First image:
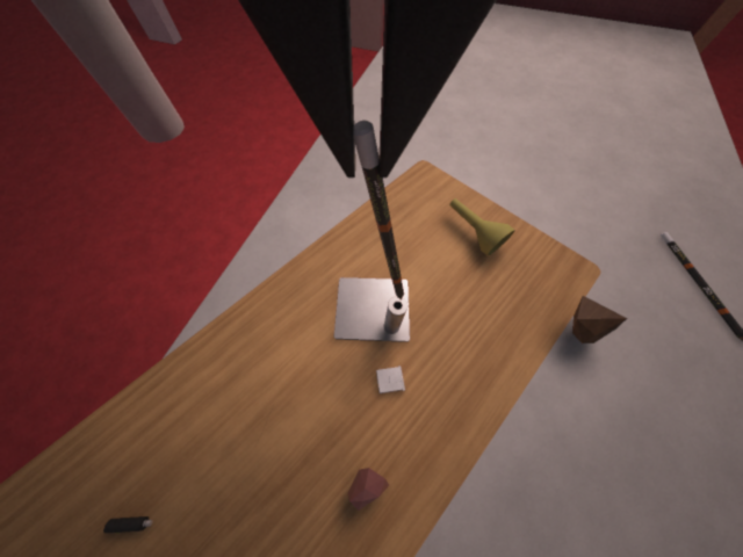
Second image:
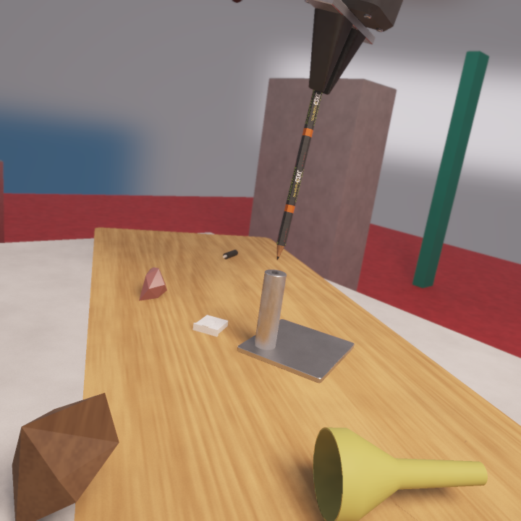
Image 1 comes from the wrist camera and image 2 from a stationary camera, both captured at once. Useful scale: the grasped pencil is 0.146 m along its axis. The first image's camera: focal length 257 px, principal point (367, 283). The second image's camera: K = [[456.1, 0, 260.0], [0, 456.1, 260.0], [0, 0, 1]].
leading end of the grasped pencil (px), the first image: (401, 300)
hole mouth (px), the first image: (397, 305)
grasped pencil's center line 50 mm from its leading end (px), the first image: (394, 270)
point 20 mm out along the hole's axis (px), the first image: (400, 296)
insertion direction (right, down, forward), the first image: [0.00, 0.44, 0.90]
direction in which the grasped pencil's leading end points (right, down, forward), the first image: [0.20, 0.44, 0.88]
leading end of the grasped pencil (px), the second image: (277, 260)
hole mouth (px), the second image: (275, 272)
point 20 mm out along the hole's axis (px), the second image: (279, 247)
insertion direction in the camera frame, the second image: [-0.13, 0.96, 0.26]
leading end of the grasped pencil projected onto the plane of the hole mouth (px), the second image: (275, 273)
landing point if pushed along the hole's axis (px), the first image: (399, 304)

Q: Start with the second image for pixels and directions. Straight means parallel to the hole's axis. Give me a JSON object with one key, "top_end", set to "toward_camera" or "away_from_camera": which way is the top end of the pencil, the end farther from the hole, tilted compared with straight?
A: {"top_end": "away_from_camera"}

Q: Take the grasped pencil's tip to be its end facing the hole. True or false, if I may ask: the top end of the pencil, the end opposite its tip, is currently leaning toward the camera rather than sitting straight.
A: False

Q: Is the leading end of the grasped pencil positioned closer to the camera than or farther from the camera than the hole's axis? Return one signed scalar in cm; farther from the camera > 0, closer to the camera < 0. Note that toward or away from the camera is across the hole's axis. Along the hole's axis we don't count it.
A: -0.2

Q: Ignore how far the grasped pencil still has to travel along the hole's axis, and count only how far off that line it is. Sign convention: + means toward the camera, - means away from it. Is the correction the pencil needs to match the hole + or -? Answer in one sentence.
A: The correction is -.

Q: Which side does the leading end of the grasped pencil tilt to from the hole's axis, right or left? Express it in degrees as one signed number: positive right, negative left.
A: -5

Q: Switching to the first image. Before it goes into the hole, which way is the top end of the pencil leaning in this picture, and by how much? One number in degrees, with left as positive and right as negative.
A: 11°

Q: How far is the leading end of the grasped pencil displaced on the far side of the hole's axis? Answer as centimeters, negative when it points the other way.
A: 0.1
